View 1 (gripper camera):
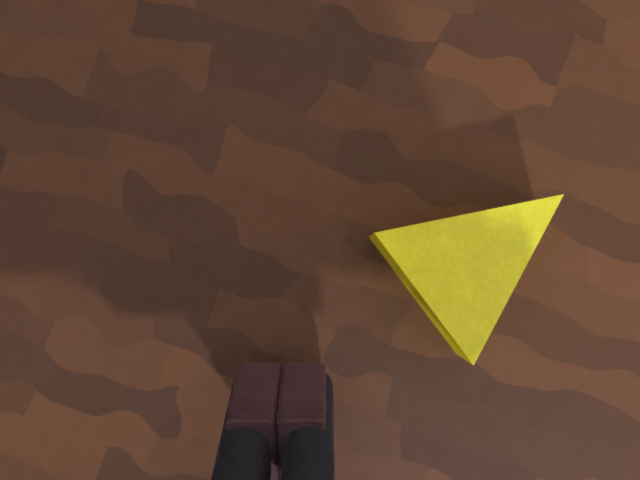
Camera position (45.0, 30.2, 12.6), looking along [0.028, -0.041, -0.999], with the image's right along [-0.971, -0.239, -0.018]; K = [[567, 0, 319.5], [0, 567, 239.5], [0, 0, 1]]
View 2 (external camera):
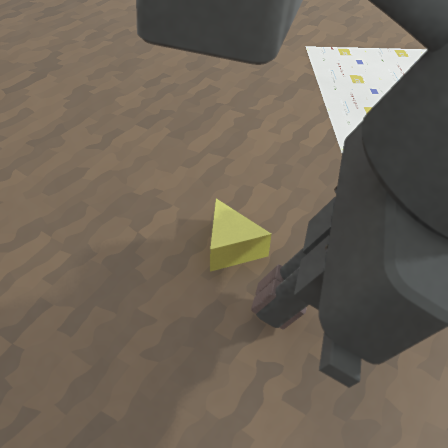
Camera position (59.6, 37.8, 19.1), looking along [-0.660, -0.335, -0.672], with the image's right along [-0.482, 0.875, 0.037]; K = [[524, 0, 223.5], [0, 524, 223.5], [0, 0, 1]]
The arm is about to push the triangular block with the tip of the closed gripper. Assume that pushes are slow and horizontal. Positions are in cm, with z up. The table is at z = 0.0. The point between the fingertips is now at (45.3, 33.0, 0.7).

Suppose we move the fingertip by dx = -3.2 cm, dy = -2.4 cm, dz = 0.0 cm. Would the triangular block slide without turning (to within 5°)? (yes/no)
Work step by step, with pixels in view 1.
The push goes from (283, 396) to (462, 318).
In view 1, it goes mostly right.
The center of mass is at (461, 263).
The push's line passes below the center of mass.
Pushing right, below the center of mass, turns it counterclockwise.
Answer: no
